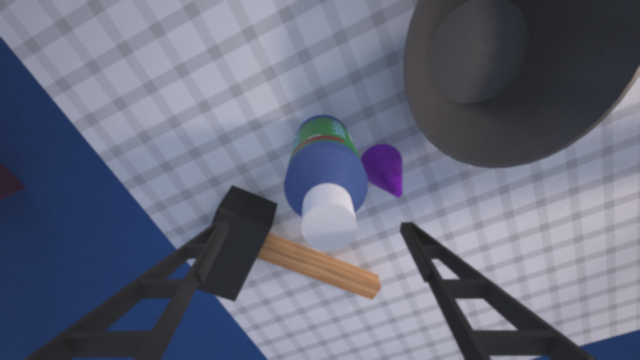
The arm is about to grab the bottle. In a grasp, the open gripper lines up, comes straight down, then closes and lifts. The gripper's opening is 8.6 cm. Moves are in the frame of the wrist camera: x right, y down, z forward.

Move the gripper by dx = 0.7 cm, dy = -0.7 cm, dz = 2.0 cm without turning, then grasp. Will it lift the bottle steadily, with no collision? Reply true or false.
true
